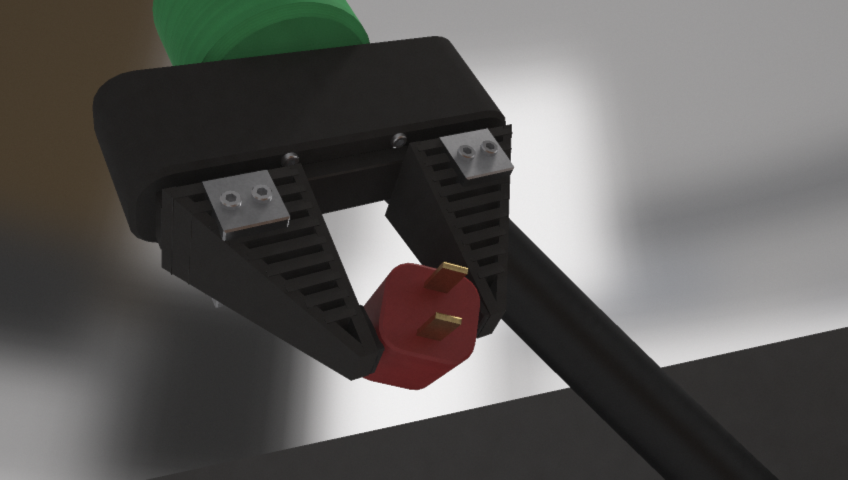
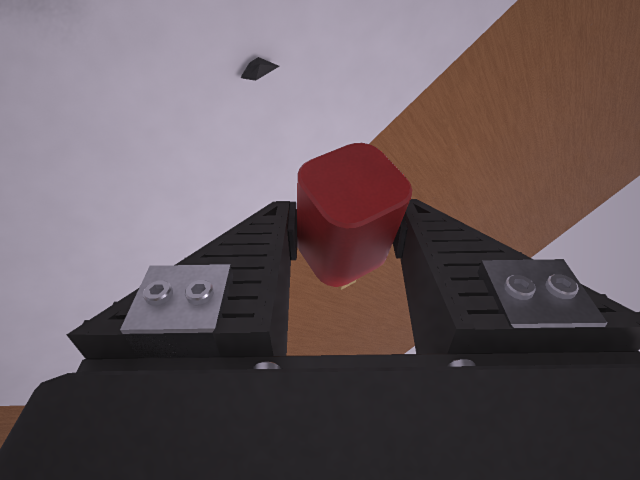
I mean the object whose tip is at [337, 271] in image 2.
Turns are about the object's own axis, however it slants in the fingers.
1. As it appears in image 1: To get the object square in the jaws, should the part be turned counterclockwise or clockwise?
Counterclockwise

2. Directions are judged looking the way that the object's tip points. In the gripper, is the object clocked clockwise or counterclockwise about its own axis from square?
Counterclockwise
